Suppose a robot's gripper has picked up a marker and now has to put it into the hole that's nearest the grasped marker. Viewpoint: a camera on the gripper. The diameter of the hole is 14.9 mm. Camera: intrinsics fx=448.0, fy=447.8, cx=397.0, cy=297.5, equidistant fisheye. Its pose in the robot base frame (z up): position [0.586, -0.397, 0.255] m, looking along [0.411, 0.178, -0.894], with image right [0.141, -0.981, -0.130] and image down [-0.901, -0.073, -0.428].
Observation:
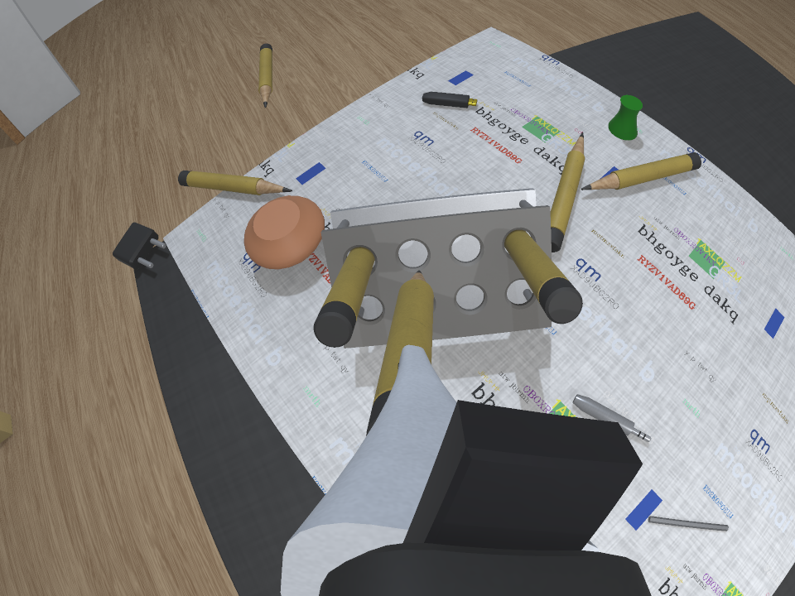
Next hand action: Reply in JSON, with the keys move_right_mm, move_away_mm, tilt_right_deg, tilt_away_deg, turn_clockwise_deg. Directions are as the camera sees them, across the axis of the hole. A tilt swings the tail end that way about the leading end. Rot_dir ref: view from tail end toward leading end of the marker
{"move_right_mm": -3.2, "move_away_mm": -0.8, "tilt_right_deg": 2, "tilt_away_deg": 0, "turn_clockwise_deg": 0}
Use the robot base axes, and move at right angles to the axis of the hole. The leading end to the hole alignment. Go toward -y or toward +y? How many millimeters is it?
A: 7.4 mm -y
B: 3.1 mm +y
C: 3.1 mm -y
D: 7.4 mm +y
B
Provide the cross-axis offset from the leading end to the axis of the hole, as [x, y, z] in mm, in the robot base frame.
[0.2, 3.1, 0.9]
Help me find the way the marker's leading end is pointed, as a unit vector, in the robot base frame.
[0.73, 0.11, -0.67]
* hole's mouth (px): (412, 255)
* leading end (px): (419, 271)
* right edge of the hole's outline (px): (427, 256)
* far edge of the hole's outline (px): (412, 269)
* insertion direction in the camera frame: [0.05, -0.38, 0.92]
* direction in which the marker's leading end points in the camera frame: [0.09, -0.38, 0.92]
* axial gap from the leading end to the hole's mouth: 21.9 mm
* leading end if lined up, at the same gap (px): (412, 269)
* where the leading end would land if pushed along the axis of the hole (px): (419, 257)
